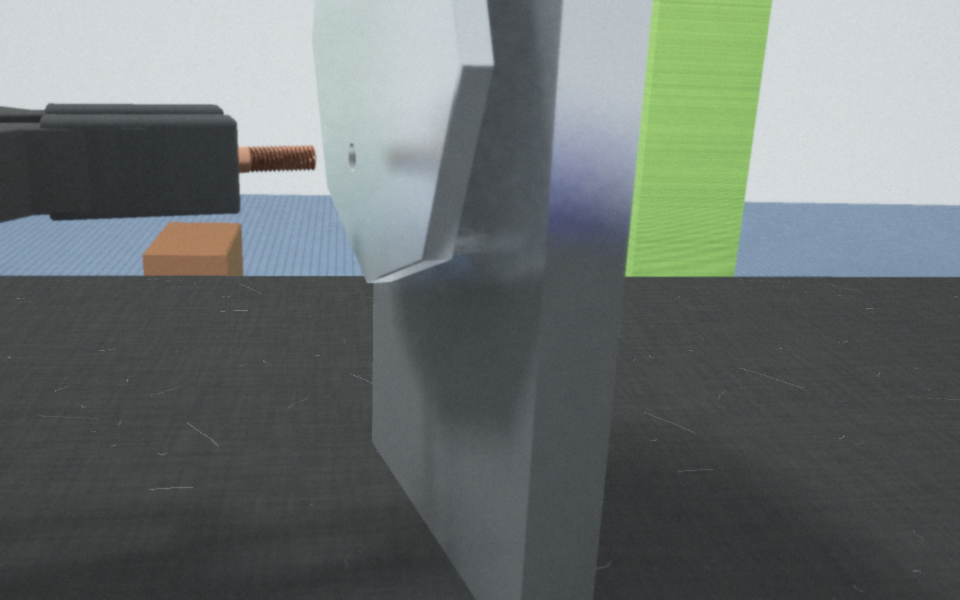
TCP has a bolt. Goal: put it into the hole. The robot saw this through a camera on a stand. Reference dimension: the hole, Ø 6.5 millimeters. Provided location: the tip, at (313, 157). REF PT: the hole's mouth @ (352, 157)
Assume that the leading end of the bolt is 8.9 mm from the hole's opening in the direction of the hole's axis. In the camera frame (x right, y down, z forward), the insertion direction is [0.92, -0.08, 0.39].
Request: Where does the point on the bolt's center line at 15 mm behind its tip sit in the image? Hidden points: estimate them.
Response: (245, 159)
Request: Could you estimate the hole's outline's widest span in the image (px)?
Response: 29 px
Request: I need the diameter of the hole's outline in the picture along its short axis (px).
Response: 7 px
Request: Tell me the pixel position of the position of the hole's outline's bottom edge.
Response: (352, 171)
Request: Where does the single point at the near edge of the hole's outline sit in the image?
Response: (355, 157)
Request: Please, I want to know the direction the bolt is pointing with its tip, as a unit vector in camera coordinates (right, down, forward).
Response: [0.90, -0.09, 0.42]
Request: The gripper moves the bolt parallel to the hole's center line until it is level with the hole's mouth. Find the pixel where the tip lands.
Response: (352, 157)
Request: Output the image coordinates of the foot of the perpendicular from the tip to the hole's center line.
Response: (313, 157)
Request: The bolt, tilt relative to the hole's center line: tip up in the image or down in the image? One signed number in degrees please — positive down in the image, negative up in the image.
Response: 0
